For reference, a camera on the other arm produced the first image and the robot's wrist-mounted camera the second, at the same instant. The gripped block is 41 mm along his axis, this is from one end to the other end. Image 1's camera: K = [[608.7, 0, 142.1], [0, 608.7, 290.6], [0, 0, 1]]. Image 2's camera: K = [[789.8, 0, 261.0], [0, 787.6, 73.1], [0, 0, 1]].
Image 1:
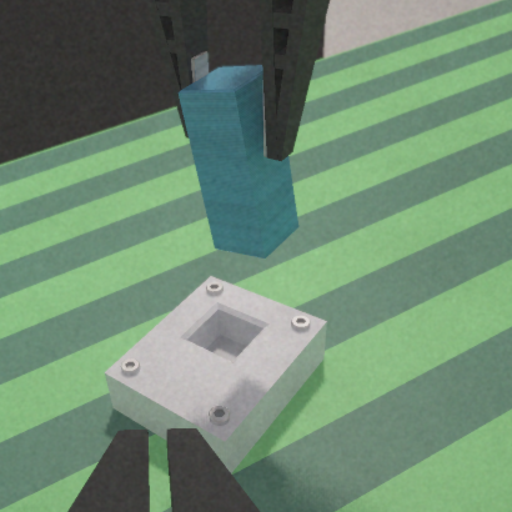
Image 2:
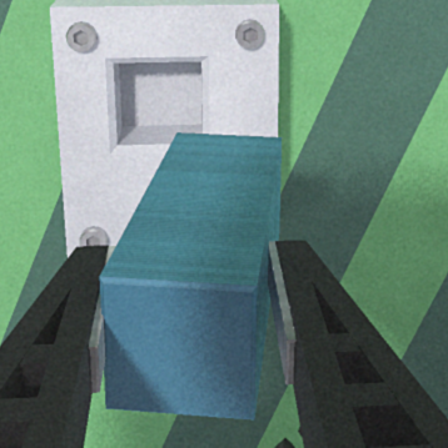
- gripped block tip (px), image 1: x=256, y=239
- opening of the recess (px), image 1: x=224, y=330
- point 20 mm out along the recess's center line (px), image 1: x=221, y=278
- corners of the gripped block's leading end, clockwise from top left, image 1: x=217, y=249, x=249, y=221, x=296, y=229, x=265, y=258
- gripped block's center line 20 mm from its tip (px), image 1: x=242, y=166
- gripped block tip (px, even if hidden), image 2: x=229, y=182
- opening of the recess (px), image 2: x=158, y=106
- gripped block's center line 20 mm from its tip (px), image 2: x=209, y=248
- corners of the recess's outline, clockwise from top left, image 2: x=112, y=64, x=201, y=63, x=203, y=145, x=116, y=147
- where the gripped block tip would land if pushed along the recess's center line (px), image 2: x=219, y=103
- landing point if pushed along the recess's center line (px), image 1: x=258, y=345

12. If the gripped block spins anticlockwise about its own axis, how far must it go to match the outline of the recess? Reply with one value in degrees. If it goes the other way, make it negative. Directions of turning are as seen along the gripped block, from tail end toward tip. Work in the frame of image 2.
1

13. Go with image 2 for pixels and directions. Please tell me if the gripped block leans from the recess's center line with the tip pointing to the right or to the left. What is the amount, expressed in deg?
10° right

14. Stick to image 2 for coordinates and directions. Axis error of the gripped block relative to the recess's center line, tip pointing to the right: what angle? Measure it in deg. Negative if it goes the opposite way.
10

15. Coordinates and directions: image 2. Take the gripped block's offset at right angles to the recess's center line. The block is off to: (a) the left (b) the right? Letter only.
b

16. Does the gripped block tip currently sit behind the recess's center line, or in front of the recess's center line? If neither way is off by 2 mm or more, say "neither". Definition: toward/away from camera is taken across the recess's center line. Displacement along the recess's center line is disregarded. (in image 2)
neither

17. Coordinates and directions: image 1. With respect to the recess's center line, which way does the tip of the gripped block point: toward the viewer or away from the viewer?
toward

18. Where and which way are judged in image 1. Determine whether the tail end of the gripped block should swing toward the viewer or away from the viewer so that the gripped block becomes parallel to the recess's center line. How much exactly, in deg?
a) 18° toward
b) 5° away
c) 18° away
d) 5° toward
d
